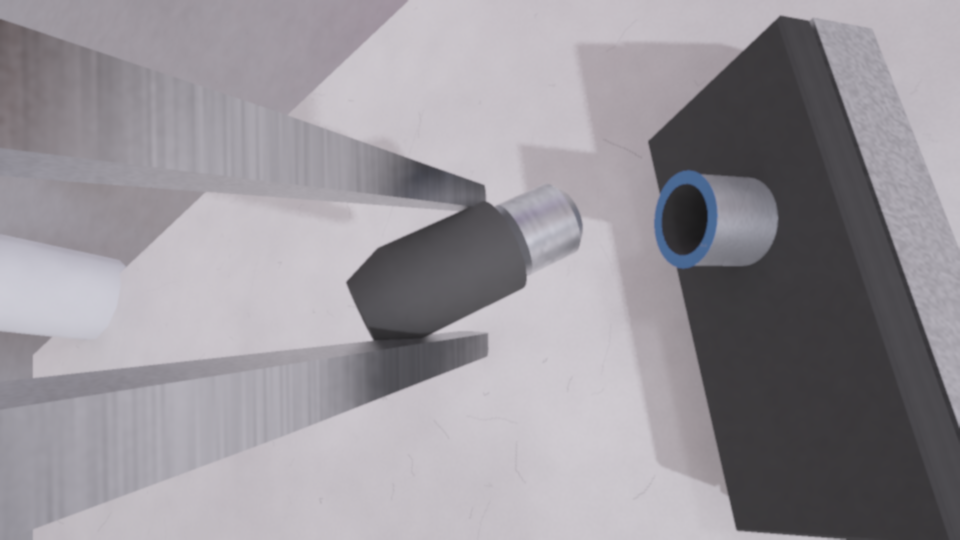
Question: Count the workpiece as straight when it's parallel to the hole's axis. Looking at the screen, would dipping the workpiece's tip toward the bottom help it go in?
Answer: Yes

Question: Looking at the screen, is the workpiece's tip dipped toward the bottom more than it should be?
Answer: No

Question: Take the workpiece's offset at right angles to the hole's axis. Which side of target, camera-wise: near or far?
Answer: Near.

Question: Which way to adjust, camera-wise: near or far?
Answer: Far.
